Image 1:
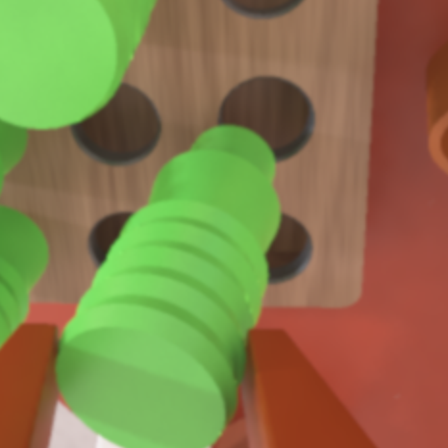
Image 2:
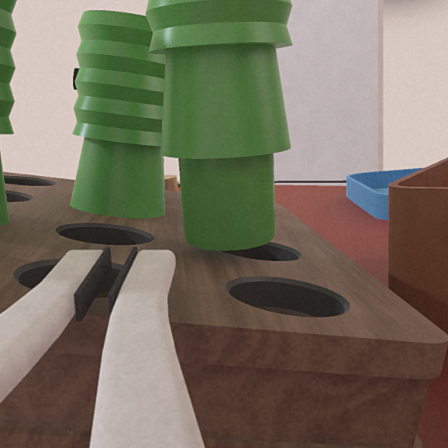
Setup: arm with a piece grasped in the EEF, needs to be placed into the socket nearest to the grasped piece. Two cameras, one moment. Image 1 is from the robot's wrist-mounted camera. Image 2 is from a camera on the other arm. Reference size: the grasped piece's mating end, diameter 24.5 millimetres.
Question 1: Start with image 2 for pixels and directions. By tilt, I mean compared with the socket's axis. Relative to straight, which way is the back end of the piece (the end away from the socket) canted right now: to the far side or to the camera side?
Camera side
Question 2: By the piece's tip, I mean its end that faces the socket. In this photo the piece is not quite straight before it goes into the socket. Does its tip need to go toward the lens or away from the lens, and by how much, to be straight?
Toward the lens, 4°
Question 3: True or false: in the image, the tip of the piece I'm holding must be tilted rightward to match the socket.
False
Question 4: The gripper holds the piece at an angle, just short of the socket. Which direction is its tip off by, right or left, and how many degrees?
Right, 10 degrees
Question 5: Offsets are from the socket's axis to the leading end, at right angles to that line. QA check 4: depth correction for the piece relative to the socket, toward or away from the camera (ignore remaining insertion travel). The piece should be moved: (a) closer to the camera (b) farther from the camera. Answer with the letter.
b
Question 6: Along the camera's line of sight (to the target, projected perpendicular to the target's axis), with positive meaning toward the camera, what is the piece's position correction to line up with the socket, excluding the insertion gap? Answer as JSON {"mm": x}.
{"mm": -12.0}
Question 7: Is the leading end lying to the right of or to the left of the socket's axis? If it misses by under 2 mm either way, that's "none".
left
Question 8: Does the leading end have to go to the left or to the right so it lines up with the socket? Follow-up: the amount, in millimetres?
right, 7.7 mm
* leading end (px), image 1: (232, 162)
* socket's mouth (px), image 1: (266, 121)
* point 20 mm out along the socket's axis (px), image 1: (267, 152)
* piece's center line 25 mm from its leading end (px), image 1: (213, 210)
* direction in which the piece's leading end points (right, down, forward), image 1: [0.30, -0.46, 0.84]
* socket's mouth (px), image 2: (256, 248)
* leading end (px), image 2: (229, 238)
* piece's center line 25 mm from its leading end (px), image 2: (225, 143)
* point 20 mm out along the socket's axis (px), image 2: (266, 180)
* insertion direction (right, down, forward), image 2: [-0.13, 0.96, 0.26]
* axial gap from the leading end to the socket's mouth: 4.4 mm
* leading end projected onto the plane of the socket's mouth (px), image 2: (227, 254)
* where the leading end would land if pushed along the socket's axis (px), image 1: (233, 155)
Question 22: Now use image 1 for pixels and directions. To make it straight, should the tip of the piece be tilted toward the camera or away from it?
The tip should be tilted 3° away from the camera.
